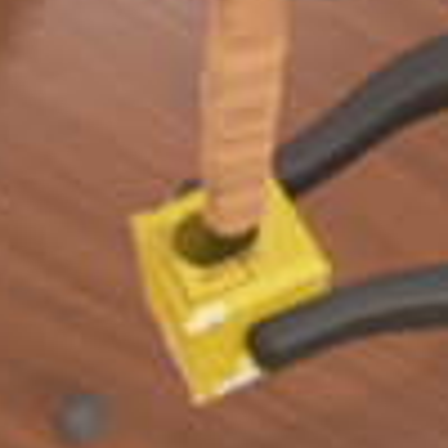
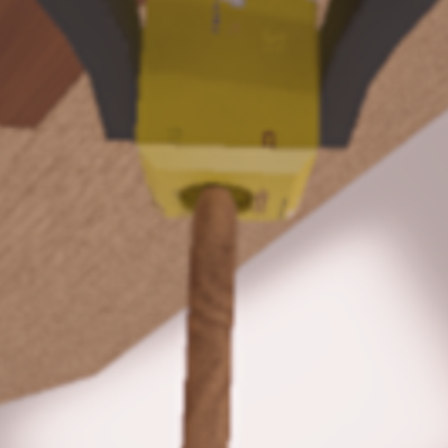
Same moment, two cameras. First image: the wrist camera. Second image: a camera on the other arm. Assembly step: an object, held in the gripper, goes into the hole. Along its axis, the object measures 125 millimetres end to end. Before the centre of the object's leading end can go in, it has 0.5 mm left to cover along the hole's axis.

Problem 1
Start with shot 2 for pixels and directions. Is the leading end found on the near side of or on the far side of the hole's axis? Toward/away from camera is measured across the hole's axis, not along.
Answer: near side
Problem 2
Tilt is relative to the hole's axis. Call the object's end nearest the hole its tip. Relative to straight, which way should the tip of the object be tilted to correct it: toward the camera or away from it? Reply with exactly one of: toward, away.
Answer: toward
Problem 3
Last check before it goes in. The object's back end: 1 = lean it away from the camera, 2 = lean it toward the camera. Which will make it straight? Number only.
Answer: 1
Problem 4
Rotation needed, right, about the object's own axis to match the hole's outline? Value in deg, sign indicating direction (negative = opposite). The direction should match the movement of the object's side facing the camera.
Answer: -6
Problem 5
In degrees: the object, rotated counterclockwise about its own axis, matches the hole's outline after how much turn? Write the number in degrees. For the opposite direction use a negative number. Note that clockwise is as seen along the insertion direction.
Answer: 6
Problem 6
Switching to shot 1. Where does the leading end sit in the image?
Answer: [234, 223]
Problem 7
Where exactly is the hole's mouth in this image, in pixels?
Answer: [216, 233]
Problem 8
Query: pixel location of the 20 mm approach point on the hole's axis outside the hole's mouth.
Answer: [211, 168]
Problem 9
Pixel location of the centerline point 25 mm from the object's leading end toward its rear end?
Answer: [239, 134]
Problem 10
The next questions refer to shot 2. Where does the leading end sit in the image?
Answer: [215, 195]
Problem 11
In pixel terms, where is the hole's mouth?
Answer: [216, 200]
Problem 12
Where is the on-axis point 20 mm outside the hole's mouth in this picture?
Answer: [211, 327]
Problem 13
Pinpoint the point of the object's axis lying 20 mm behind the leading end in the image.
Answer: [209, 325]
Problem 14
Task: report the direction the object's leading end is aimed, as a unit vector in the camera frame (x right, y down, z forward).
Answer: [0.04, -0.96, 0.28]
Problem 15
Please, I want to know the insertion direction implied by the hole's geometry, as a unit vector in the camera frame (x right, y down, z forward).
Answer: [0.04, -0.97, 0.23]
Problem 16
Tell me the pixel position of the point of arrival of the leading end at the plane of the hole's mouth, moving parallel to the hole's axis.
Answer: [215, 192]
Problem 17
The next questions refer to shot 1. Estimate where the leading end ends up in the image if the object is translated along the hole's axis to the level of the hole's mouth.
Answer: [234, 224]
